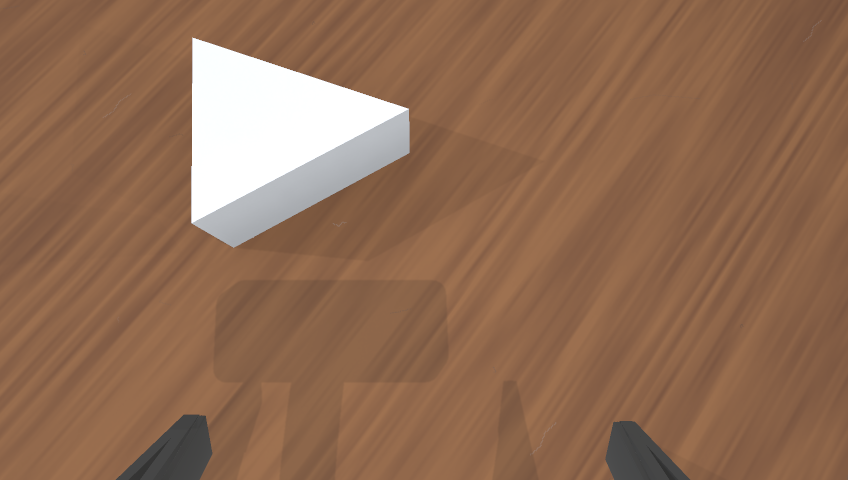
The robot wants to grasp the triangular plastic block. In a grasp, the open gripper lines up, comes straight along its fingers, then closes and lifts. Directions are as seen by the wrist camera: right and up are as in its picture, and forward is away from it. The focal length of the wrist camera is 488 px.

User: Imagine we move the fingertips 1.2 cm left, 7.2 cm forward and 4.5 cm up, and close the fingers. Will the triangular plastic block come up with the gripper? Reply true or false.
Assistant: false
